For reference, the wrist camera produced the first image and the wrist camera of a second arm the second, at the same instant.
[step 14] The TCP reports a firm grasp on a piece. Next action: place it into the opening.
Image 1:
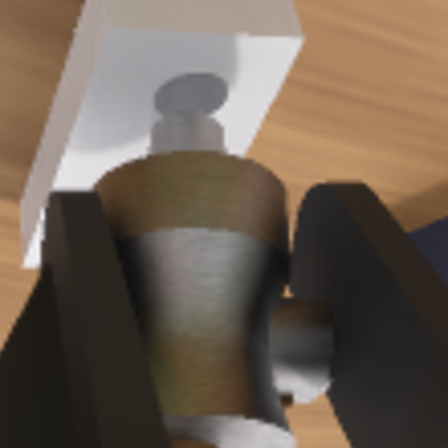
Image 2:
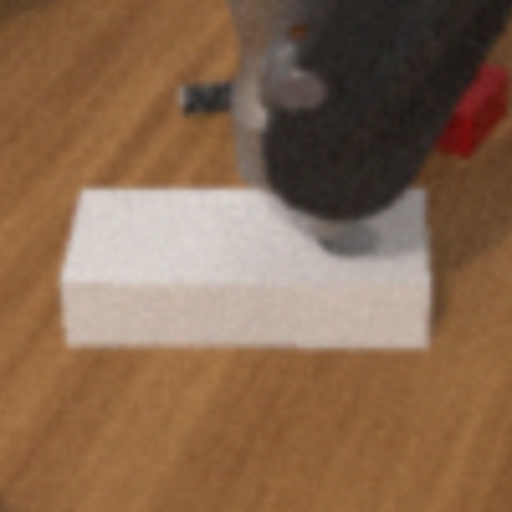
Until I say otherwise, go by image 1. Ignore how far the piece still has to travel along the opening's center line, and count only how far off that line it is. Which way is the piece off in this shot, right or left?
It's off to the left.
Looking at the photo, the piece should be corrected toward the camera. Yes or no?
Yes
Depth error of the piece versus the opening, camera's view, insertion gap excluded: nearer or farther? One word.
farther
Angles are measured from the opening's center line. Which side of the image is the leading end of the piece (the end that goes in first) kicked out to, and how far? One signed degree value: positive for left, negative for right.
-8°
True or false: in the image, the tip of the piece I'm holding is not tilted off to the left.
True
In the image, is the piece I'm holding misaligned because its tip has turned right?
Yes
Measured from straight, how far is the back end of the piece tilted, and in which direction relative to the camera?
2°, away from the camera
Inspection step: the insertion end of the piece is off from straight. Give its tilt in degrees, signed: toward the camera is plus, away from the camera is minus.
2°
